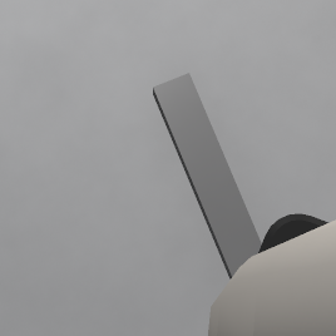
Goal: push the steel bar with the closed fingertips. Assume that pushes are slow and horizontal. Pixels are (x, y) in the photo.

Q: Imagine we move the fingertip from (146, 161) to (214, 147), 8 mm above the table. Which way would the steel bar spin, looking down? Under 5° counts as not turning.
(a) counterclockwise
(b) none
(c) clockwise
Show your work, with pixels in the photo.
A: In the photo, it goes mostly right.
The center of mass is at (210, 179).
The push's line passes above the center of mass.
Pushing right, above the center of mass, turns it clockwise.
Answer: c
